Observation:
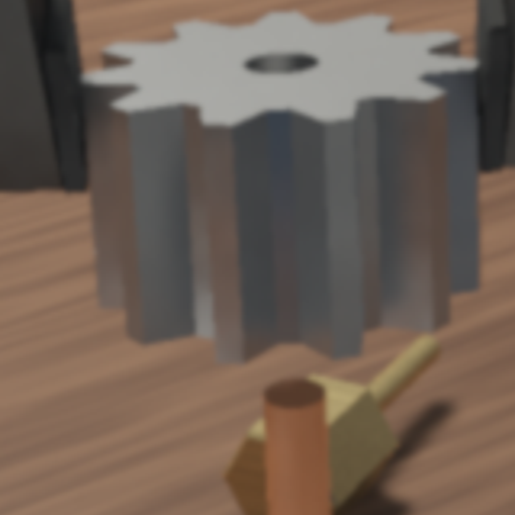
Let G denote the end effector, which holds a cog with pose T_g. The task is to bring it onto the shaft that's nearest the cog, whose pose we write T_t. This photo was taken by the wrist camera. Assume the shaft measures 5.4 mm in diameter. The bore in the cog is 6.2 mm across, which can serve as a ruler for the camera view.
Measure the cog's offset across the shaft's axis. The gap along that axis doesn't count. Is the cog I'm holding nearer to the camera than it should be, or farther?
It's nearer than it should be.
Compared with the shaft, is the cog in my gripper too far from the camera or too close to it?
It's too close to the camera.
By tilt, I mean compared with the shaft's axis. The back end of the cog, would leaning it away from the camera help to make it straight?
No
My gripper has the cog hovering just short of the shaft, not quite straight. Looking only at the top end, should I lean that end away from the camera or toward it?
Toward the camera.
